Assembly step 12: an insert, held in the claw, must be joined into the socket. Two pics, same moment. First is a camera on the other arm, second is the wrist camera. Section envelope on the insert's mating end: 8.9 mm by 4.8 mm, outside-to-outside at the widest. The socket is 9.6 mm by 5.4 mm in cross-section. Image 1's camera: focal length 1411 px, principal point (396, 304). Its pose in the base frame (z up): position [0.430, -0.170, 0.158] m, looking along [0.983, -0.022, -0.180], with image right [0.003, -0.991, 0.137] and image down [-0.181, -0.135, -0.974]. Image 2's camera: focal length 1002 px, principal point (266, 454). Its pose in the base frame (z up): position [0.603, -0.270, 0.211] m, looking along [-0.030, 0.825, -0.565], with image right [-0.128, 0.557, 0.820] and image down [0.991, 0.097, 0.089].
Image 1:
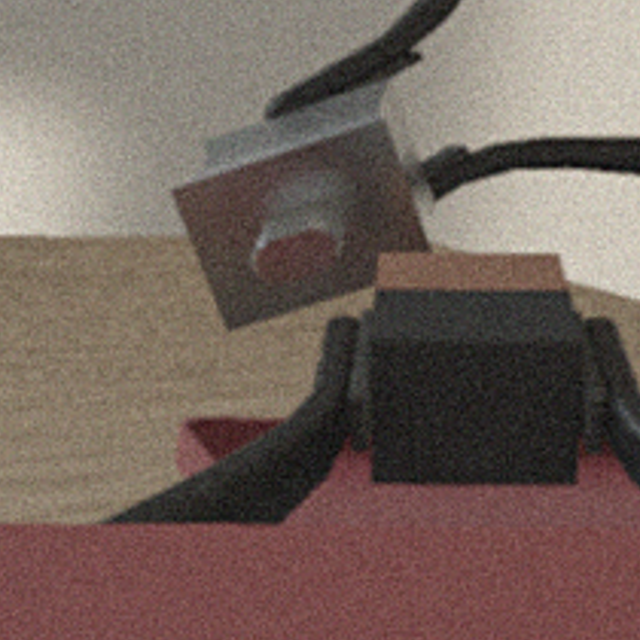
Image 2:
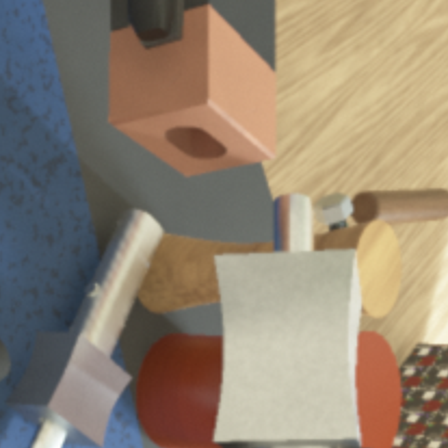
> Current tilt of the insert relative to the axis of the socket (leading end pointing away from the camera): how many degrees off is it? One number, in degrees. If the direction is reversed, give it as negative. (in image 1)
0.0

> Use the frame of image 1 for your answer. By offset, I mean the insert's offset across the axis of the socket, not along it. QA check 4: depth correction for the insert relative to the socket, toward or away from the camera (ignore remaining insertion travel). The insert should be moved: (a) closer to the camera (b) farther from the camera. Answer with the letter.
b

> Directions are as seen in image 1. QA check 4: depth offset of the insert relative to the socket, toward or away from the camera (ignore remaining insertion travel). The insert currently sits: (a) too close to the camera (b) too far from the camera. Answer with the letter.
a

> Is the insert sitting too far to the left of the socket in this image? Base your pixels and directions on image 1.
Yes

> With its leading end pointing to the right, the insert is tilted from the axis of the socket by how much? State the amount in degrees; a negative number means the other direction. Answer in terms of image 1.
0.0

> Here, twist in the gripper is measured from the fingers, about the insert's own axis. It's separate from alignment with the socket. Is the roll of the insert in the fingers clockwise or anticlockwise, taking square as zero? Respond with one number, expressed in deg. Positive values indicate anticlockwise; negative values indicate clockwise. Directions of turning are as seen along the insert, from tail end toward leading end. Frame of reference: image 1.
7.2

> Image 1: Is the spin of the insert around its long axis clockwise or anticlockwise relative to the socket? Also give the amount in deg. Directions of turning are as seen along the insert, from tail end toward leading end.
18.7° clockwise

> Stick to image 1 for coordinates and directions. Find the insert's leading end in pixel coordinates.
(295, 257)

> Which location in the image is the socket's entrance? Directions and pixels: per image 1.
(468, 315)

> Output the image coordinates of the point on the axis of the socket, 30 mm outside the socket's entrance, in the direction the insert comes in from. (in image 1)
(462, 228)

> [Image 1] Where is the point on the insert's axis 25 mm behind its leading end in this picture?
(315, 191)

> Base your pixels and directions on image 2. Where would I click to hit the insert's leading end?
(293, 205)

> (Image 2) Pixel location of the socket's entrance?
(195, 143)

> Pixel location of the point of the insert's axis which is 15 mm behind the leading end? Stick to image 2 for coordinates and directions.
(294, 317)

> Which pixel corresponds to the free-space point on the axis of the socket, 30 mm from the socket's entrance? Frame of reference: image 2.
(194, 392)

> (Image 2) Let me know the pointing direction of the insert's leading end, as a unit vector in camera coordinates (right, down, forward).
[0.00, -0.99, 0.12]

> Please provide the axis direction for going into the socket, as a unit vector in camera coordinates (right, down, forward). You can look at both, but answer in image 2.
[0.00, -0.99, 0.12]

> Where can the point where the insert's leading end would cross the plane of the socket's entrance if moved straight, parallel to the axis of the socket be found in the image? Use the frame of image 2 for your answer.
(293, 185)

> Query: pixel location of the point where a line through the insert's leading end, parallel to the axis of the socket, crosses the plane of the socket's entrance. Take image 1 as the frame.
(292, 265)
